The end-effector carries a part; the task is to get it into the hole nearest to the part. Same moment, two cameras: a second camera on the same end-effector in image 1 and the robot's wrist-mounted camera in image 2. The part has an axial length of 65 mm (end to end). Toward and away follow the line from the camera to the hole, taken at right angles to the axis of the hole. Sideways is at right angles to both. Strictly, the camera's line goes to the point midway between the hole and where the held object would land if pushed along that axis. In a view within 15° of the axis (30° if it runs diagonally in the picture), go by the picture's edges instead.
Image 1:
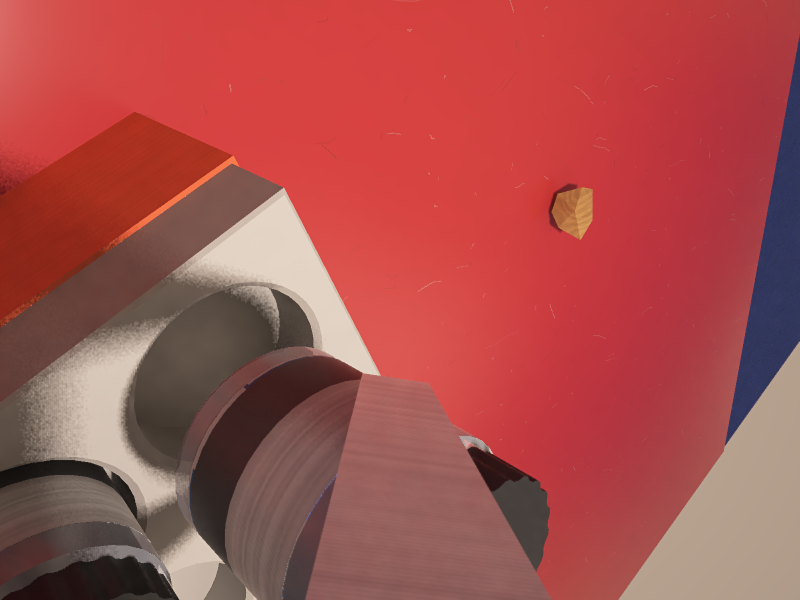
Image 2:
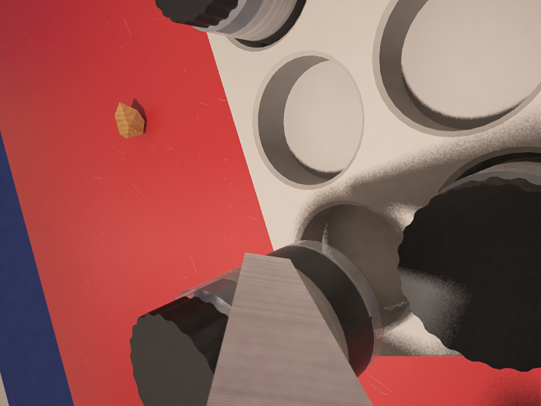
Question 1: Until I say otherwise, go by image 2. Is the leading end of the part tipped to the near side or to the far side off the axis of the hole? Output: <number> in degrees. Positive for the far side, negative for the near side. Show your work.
If it were straight, the part would be seen about 41° from end-on
It's seen about 45° from end-on
Its rear end leans 45 - 41 = 4° to the far side, so its leading end points to the near side
Answer: -4
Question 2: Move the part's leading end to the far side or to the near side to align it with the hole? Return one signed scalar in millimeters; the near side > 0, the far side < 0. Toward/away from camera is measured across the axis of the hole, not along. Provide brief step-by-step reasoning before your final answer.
Image 2: leading end at (323, 305), hole at (348, 268)
Image 1: leading end at (270, 440), hole at (236, 379)
Let g be the gap along the axis, d the offset away from image 2's camera, and s the offset downward in image 2
s ≈ 7.2 mm
In image 2 it looks 15.1 mm out along the axis: 0.57 g + 0.82 d - 0.03 s = 15.1
In image 1 it looks 16.8 mm out along the axis: 0.67 g - 0.15 d - 0.73 s = 16.8
Solving: g = 32.1 mm, d = -3.6 mm
Answer: -3.6
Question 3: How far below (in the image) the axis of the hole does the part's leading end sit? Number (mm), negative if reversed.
+7.2
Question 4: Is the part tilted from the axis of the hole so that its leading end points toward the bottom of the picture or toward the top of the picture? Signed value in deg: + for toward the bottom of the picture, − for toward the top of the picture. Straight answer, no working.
-1
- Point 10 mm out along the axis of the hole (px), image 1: (253, 395)
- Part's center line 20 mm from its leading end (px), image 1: (319, 479)
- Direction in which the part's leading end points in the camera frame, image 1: [-0.70, -0.30, 0.64]
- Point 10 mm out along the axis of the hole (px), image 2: (336, 275)
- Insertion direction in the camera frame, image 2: [0.64, -0.16, 0.75]
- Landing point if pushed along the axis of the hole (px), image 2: (363, 279)
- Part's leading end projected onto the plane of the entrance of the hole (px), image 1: (211, 382)
